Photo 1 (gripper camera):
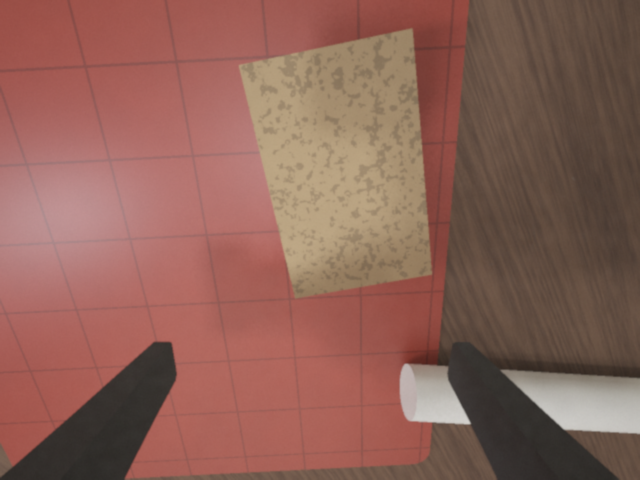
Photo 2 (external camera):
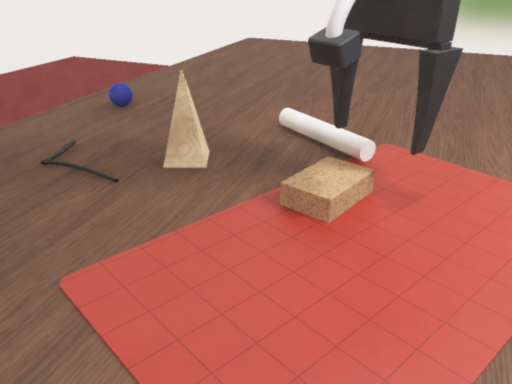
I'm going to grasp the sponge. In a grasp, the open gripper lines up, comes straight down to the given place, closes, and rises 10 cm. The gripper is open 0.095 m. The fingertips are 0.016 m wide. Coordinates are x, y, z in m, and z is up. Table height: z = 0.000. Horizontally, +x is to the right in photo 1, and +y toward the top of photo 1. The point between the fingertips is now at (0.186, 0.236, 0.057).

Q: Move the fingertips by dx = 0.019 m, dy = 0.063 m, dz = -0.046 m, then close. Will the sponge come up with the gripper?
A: Yes.

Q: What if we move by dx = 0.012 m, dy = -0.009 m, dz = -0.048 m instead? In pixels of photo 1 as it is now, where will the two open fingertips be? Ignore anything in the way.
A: (242, 308) and (432, 309)

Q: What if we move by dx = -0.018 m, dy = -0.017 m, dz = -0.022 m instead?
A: (160, 357) and (382, 357)

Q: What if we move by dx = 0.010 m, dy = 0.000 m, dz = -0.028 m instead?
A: (226, 313) and (447, 314)

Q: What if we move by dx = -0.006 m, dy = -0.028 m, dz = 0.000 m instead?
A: (170, 420) and (424, 420)

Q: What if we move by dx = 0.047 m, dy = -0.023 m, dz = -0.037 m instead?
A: (312, 344) and (508, 344)

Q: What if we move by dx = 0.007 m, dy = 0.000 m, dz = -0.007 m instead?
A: (201, 345) and (460, 346)
